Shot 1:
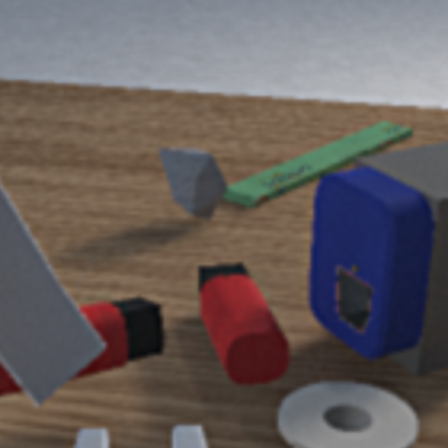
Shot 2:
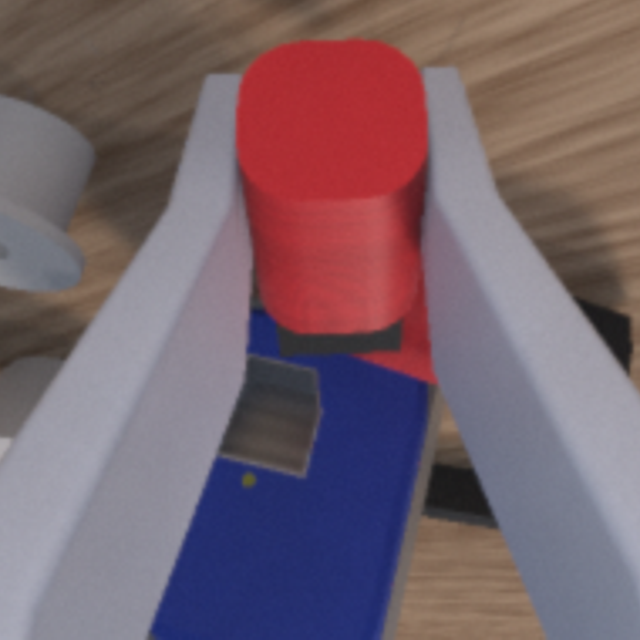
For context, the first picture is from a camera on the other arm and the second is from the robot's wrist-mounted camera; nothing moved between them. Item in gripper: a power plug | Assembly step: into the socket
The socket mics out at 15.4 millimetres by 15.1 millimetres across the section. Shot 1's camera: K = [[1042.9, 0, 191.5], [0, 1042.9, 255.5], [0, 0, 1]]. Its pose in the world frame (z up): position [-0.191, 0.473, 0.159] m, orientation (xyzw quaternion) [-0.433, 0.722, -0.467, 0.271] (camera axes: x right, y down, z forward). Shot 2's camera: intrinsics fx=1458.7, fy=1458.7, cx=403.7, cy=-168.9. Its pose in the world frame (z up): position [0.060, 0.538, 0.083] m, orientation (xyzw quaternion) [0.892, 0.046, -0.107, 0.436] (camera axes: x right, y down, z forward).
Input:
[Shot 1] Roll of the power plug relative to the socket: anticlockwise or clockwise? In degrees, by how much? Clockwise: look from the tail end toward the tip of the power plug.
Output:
16 degrees anticlockwise
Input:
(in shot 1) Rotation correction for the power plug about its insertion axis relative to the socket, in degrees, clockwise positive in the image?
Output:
+16
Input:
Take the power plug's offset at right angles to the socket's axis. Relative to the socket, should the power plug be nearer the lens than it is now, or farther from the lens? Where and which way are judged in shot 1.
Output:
Nearer
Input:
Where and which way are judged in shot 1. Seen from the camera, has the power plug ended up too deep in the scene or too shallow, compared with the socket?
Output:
Too deep
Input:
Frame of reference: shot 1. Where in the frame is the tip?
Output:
[153, 325]
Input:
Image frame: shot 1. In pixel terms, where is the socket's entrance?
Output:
[353, 301]
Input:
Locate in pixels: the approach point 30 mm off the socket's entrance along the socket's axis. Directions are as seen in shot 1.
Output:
[264, 324]
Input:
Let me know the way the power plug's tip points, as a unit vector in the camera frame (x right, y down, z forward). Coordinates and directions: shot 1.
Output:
[0.89, -0.18, 0.41]
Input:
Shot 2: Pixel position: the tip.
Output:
[339, 296]
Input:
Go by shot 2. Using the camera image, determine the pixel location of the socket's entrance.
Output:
[268, 412]
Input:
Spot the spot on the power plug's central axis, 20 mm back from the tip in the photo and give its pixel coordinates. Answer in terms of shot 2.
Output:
[336, 233]
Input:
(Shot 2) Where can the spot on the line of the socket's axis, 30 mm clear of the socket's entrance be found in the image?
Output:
[250, 347]
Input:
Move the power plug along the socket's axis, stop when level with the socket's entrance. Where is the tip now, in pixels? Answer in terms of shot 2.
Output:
[356, 431]
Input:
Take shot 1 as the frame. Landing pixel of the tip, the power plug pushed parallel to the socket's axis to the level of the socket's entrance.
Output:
[324, 283]
